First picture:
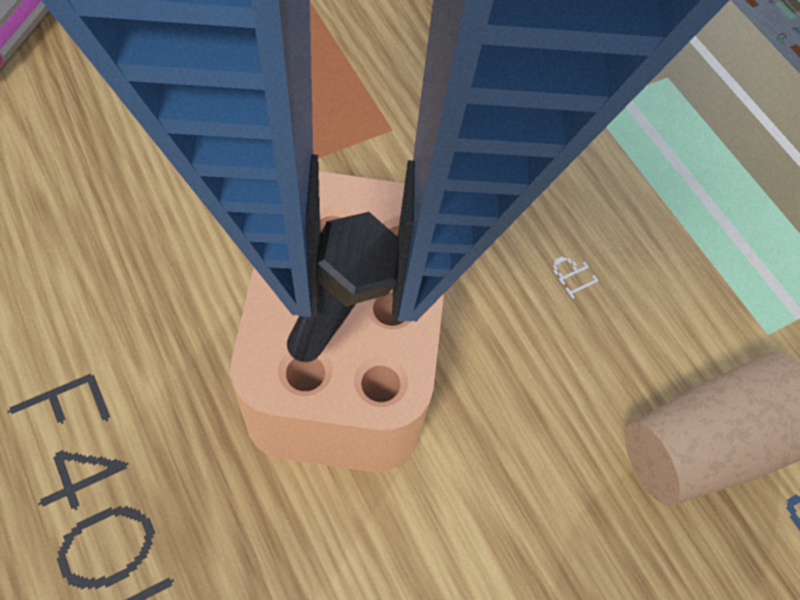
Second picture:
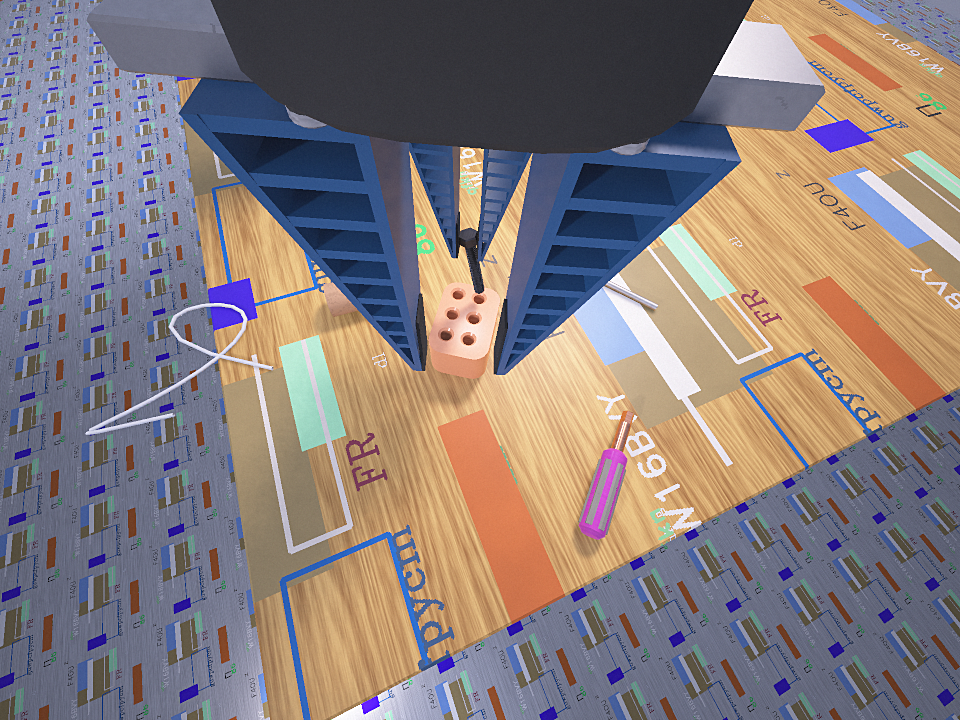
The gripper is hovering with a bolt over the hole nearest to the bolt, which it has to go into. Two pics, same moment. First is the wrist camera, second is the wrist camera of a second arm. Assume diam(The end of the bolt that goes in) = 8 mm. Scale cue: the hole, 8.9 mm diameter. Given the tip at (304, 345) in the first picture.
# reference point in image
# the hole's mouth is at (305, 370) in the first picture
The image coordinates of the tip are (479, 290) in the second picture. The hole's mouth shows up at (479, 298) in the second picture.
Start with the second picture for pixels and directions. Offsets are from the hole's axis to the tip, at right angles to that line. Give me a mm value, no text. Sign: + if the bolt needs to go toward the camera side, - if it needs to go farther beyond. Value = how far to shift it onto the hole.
-1

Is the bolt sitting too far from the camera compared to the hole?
No

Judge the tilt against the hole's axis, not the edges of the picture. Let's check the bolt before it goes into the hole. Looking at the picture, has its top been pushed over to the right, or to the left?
Left

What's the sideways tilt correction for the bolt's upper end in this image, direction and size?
Right, 11.9°

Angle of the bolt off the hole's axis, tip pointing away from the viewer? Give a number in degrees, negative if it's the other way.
-6.9

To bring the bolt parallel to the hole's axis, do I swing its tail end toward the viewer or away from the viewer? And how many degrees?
6.9° toward

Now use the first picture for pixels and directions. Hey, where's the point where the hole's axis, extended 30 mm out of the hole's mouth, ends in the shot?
(300, 311)

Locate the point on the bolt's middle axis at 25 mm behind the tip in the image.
(328, 306)

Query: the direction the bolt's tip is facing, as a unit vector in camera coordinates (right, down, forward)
[-0.28, 0.33, 0.90]

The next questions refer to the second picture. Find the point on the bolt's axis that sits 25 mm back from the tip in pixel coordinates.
(474, 265)

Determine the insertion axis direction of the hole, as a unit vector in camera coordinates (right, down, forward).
[-0.05, 0.44, 0.90]

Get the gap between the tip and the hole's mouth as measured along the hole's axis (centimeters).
1.2

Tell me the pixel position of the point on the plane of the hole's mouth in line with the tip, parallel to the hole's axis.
(478, 299)

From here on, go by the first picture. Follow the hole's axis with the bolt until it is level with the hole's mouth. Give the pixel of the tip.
(306, 366)
